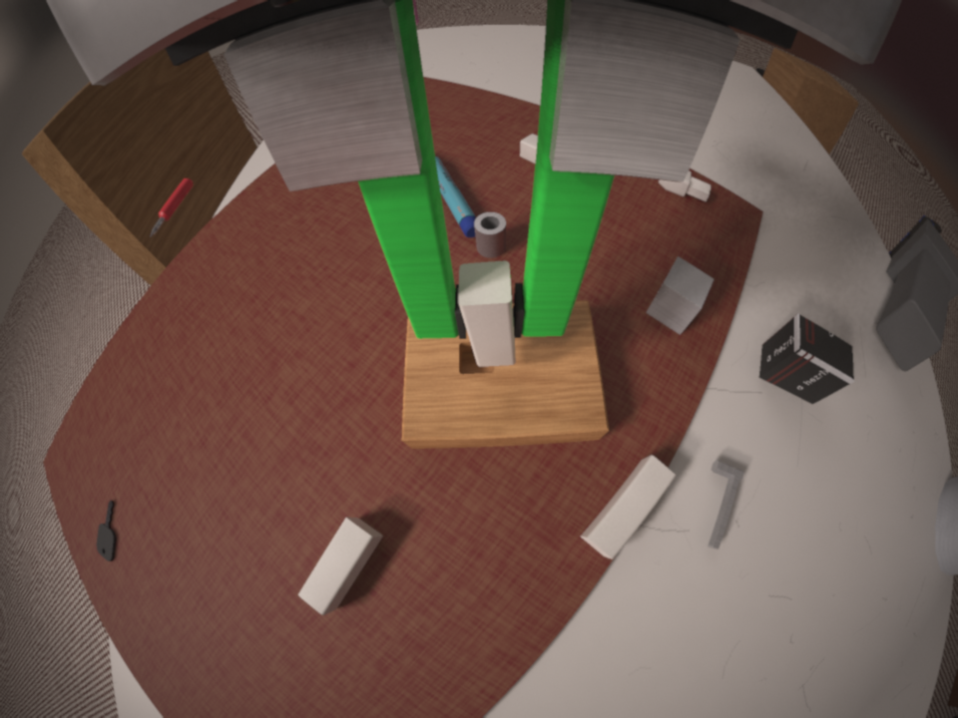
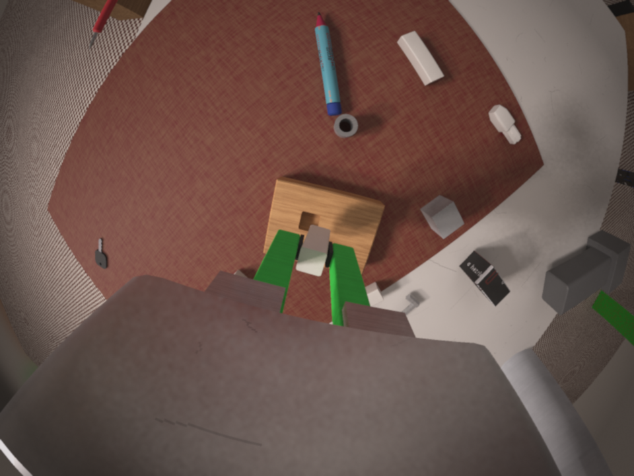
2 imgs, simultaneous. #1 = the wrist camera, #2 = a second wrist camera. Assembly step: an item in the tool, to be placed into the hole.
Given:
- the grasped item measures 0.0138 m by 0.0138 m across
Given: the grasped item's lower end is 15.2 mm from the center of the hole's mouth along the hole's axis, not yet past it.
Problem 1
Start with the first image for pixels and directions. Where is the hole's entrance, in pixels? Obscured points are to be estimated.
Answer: (476, 357)

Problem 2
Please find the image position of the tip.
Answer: (496, 348)

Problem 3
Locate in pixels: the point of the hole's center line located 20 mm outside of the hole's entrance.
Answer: (472, 334)

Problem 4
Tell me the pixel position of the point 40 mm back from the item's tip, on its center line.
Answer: (484, 284)

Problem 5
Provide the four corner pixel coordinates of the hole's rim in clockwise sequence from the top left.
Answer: (458, 342), (492, 341), (494, 372), (459, 374)

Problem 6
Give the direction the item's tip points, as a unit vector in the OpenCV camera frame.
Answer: [0.11, 0.40, 0.91]

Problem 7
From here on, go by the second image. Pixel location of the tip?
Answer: (318, 236)

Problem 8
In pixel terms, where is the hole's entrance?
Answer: (309, 222)

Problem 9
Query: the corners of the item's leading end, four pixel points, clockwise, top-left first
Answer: (310, 224), (330, 229), (325, 248), (306, 242)

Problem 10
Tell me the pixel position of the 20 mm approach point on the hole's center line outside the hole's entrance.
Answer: (307, 230)

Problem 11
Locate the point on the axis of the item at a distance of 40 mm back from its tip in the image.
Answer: (311, 261)

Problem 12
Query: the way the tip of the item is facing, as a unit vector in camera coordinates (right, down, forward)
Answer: [0.10, -0.33, 0.94]

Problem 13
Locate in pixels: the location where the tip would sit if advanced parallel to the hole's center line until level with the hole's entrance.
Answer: (319, 229)

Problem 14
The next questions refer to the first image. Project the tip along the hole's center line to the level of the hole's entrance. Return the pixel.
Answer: (496, 364)

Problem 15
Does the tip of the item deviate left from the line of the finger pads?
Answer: no

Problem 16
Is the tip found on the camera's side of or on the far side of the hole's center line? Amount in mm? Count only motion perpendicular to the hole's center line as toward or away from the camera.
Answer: camera's side, 4.1 mm

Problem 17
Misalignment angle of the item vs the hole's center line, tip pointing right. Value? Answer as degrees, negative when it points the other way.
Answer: 3

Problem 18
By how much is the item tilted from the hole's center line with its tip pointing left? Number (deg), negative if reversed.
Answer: -3

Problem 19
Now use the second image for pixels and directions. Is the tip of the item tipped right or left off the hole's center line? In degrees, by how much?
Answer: right, 3°

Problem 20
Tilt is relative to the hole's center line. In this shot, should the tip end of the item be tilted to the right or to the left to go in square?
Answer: It should be tilted to the left.
